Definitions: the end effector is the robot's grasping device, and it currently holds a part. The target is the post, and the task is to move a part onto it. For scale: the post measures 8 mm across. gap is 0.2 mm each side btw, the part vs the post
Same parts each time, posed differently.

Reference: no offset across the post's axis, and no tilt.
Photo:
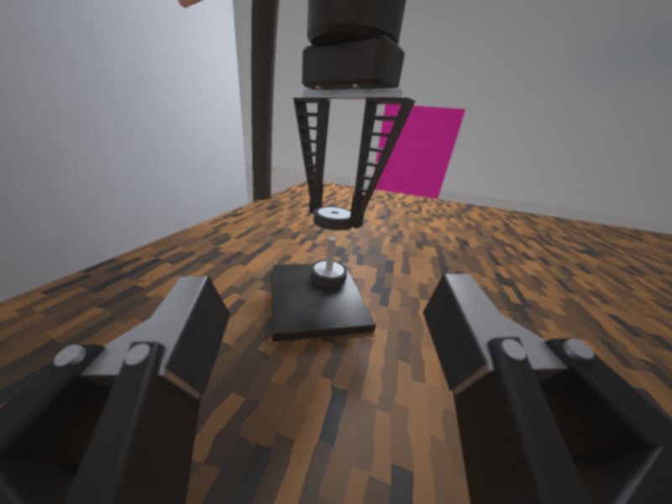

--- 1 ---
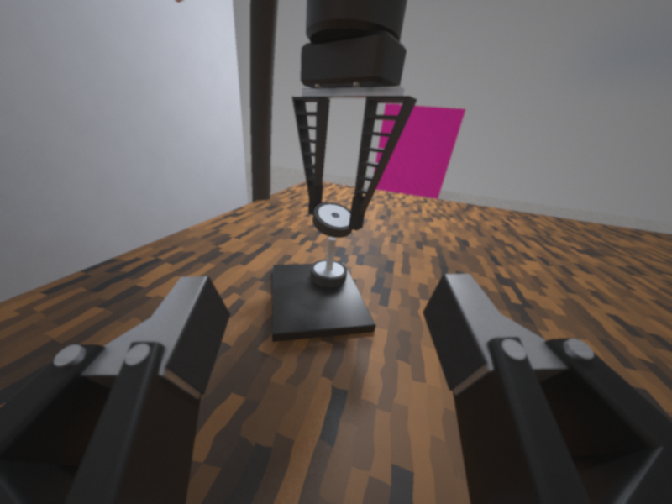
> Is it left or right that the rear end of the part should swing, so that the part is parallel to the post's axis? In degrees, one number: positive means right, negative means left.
-10

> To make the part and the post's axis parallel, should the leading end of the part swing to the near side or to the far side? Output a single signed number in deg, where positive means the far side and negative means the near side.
-18

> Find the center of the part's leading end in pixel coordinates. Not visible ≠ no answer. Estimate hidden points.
[332, 224]

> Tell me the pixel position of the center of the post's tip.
[332, 238]

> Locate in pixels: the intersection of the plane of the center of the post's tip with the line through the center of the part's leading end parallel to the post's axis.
[331, 239]

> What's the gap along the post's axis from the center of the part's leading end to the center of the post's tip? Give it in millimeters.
17.0 mm

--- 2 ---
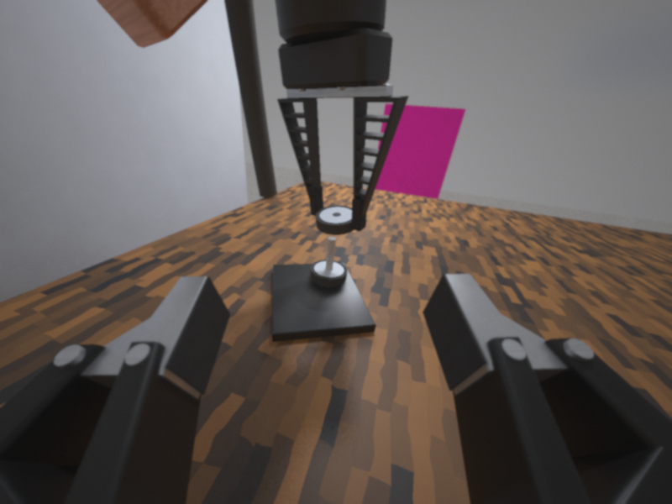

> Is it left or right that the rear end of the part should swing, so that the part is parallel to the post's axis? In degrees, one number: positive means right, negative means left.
7

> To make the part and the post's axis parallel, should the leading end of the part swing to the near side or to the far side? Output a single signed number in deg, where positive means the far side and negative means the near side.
-9

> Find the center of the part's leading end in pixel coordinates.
[337, 224]

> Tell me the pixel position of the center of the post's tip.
[332, 238]

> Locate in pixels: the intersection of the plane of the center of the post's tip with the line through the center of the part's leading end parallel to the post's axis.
[335, 240]

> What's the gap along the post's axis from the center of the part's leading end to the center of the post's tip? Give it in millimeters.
16.5 mm

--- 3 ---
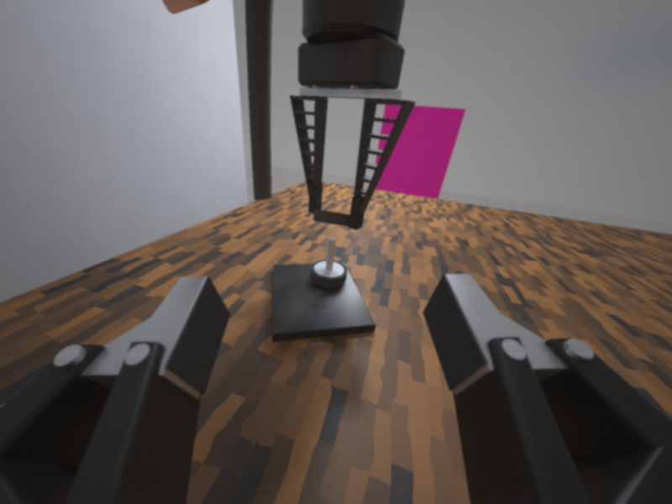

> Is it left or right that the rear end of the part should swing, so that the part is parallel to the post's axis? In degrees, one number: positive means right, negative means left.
-3

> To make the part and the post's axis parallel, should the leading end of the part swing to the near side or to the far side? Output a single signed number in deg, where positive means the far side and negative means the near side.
19

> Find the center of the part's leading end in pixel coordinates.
[333, 223]

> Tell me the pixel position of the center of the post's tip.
[332, 238]

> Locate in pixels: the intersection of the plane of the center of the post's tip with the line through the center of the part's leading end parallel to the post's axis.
[331, 239]

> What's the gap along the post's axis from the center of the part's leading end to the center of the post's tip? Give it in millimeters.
16.6 mm

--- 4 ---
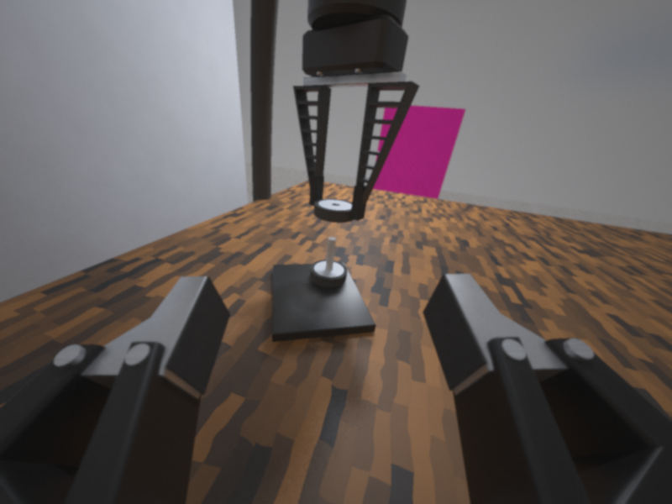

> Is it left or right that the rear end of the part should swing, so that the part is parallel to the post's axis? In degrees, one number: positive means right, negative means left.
0

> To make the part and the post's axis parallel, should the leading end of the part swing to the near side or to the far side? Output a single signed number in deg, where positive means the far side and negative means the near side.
0

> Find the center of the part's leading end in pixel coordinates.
[334, 215]

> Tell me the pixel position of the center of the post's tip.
[332, 238]

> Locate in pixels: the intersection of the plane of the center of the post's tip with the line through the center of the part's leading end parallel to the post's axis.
[332, 239]

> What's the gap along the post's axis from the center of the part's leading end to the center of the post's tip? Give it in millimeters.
24.7 mm
